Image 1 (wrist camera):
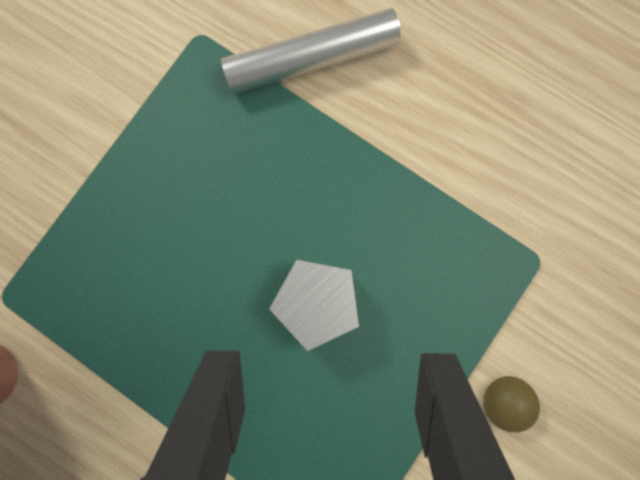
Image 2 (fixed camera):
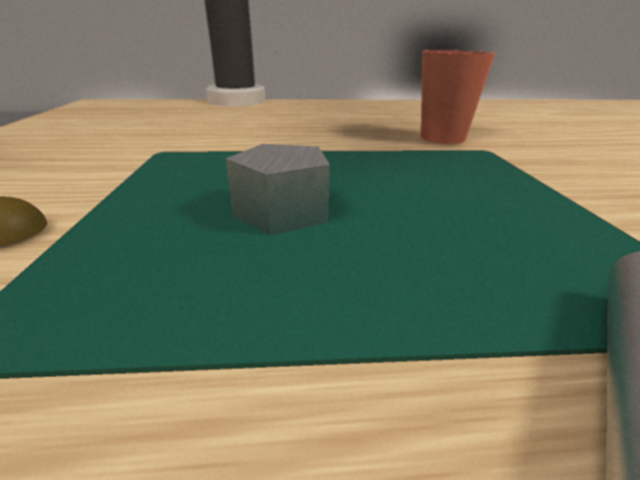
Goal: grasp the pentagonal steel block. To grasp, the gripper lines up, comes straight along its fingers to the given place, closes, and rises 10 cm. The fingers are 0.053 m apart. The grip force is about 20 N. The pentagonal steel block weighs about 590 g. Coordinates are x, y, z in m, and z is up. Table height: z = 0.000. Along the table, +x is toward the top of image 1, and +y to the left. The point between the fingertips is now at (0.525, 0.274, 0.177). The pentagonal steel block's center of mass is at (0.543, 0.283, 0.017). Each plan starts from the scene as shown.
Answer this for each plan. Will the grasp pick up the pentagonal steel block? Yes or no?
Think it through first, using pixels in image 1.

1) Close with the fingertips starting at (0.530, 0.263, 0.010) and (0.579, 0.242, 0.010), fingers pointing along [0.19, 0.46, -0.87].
Open fingertips: (346, 320) and (375, 249)
Their height above the table: 0.010 m
Way in: a finger hits the pentagonal steel block at (356, 327).
Answer: No

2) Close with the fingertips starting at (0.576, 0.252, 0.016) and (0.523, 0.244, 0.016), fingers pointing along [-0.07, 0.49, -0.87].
Open fingertips: (362, 254) and (374, 332)
Their height above the table: 0.016 m
Way in: clear.
Between the pads: nothing. They close 0.001 m to the side of it.
Answer: No
